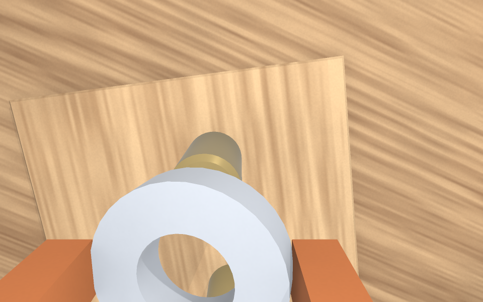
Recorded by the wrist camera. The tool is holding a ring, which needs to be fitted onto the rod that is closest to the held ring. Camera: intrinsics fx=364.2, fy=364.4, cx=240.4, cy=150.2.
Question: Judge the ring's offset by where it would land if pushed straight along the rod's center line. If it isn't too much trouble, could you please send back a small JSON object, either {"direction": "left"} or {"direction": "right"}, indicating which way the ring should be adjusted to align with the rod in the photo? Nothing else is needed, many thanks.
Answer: {"direction": "left"}

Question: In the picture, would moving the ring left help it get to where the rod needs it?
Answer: Yes

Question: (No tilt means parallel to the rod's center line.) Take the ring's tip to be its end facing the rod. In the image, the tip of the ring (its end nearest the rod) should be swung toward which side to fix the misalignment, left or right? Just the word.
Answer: left

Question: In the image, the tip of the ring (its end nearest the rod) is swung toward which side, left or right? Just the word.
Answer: right

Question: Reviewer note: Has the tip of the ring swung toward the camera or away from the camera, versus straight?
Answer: The tip has swung 3° toward the camera.

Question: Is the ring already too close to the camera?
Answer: No

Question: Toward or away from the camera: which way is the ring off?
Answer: Away from the camera

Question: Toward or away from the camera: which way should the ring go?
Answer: Toward the camera
